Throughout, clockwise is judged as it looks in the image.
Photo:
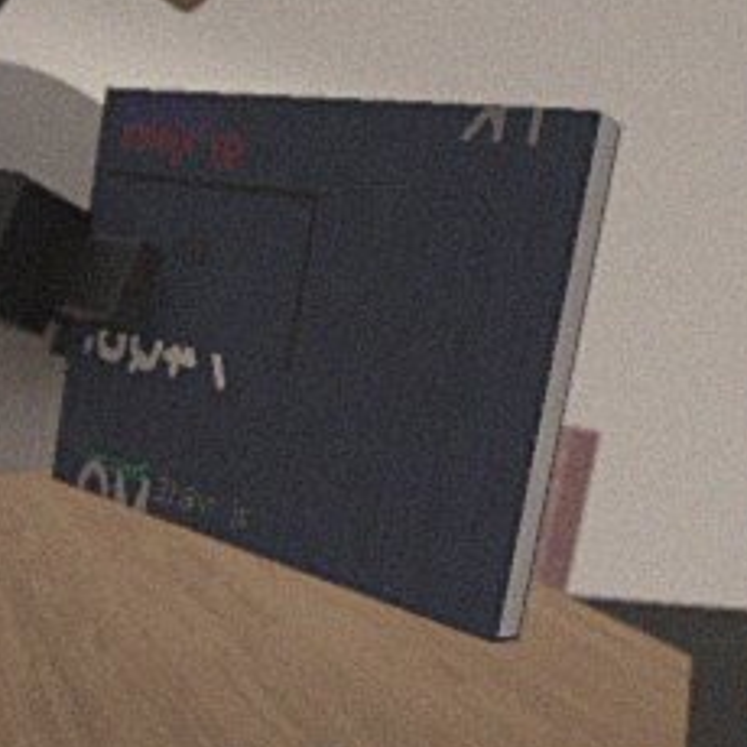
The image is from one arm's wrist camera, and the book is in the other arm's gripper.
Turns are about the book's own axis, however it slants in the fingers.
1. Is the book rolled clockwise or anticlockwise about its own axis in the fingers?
Anticlockwise
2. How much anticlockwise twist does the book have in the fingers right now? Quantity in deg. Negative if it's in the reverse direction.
15
